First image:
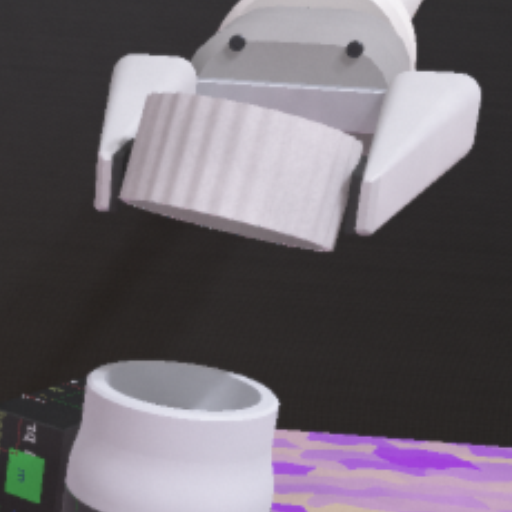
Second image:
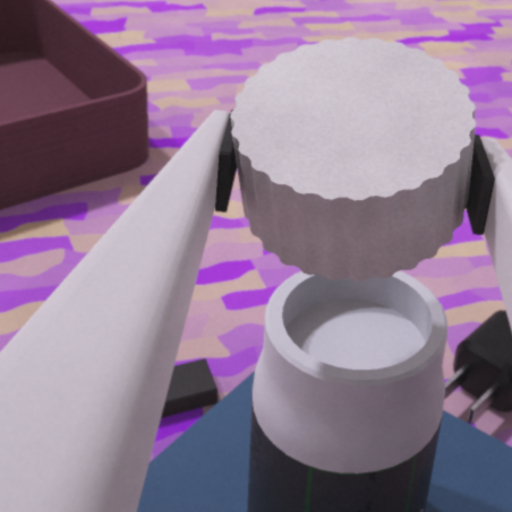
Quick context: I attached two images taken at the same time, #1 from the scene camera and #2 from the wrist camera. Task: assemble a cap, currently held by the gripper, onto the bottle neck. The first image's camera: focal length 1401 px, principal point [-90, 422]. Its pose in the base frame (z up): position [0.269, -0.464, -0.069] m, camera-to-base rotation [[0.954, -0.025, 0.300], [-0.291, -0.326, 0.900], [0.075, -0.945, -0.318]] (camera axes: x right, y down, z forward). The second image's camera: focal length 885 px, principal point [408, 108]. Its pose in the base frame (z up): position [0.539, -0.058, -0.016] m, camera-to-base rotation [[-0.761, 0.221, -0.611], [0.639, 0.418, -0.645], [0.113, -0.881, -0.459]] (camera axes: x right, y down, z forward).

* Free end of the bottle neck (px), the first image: [182, 386]
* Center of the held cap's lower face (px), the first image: [224, 224]
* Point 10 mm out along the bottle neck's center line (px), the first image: [188, 345]
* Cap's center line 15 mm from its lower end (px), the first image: [242, 159]
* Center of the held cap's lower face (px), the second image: [356, 191]
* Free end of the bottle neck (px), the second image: [357, 315]
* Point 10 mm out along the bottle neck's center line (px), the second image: [361, 282]
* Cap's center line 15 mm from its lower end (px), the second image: [354, 141]
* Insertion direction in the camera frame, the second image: [-0.11, 0.88, 0.46]
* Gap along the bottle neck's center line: 38 mm
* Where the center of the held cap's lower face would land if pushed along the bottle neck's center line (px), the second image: [342, 324]
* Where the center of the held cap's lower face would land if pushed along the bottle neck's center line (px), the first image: [200, 385]
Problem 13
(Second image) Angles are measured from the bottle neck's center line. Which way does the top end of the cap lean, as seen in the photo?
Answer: Left
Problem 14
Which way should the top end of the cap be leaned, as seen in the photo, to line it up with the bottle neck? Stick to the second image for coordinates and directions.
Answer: Right
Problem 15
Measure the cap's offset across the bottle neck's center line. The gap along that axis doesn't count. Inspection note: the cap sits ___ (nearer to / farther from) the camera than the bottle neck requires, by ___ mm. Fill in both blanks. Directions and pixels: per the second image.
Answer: Nearer to, 4 mm
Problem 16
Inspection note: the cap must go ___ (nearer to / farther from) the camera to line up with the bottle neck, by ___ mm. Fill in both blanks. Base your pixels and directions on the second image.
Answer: Farther from, 4 mm
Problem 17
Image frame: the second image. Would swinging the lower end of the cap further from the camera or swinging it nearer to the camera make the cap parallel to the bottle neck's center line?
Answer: Nearer
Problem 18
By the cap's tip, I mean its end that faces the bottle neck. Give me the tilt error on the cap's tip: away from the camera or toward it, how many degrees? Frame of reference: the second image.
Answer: Away from the camera, 14°
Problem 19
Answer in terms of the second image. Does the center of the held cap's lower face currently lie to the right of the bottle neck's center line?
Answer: No
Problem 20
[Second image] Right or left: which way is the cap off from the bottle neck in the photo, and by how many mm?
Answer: Left, 3 mm
